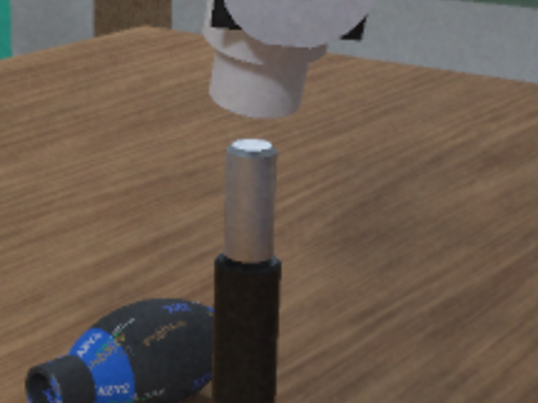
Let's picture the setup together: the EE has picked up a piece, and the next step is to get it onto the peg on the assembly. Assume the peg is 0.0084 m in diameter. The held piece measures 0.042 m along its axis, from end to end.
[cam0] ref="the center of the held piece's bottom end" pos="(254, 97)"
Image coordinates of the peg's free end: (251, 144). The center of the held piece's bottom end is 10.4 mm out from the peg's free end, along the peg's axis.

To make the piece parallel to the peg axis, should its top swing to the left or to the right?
Left
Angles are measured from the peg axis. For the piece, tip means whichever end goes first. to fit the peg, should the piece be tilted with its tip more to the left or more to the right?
right
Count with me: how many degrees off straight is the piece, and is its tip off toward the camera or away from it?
14 degrees, away from the camera.
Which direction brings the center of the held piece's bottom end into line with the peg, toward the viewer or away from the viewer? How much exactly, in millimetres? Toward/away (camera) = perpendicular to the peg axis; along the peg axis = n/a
9.6 mm away
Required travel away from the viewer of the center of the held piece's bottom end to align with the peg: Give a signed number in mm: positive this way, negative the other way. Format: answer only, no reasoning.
9.6
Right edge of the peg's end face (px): (271, 145)
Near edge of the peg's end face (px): (251, 150)
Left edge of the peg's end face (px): (232, 144)
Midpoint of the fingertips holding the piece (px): (279, 5)
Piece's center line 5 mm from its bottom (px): (259, 68)
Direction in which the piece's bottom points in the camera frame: [-0.06, 0.84, 0.53]
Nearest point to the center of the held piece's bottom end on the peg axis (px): (254, 83)
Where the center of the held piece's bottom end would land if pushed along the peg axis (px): (252, 161)
